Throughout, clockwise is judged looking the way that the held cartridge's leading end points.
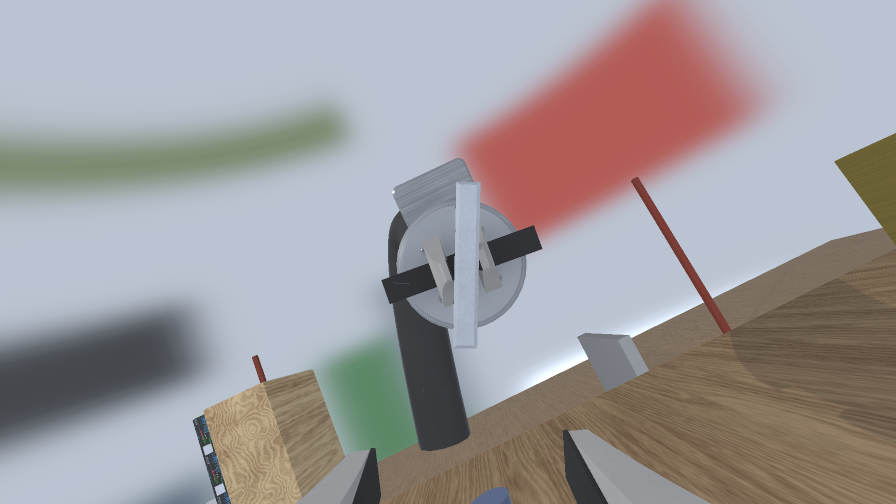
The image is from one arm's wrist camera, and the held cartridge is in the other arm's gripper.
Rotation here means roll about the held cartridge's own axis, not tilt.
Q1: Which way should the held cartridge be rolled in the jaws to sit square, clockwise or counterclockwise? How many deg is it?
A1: 21° clockwise
